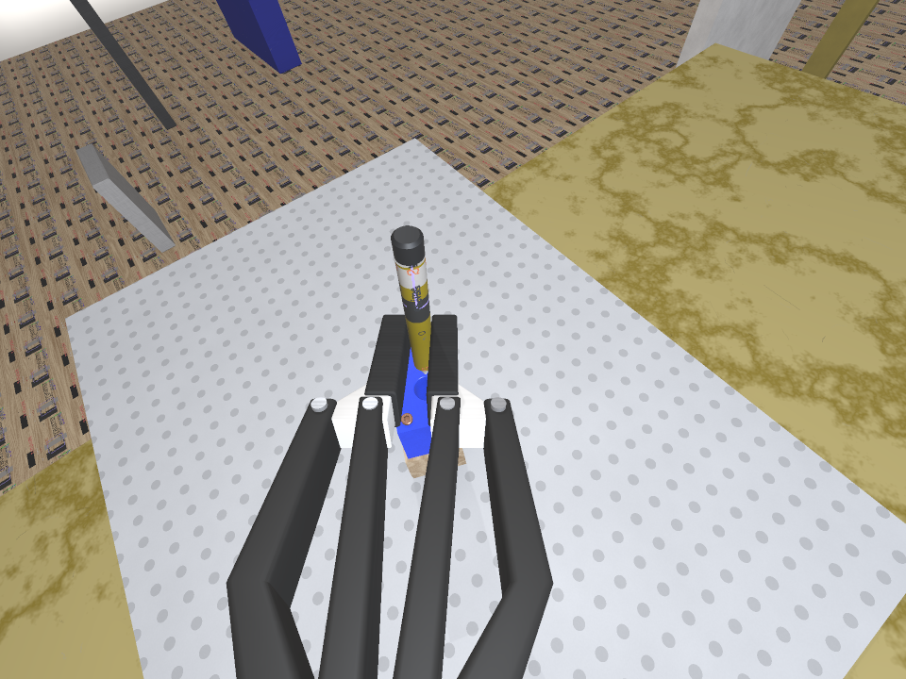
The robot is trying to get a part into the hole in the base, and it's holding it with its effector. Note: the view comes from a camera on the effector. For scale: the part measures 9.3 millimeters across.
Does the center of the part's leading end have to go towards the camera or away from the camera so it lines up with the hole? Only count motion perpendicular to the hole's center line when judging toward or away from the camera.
Towards
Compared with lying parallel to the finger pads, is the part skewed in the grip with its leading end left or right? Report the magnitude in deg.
0 degrees
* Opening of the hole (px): [426, 387]
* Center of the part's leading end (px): [425, 373]
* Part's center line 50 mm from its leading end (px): [417, 312]
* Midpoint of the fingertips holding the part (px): [421, 331]
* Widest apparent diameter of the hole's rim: 25 px
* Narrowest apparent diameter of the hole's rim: 23 px
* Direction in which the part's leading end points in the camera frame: [0.00, 0.52, 0.85]
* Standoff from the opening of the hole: 8 mm
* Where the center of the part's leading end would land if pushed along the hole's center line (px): [426, 380]
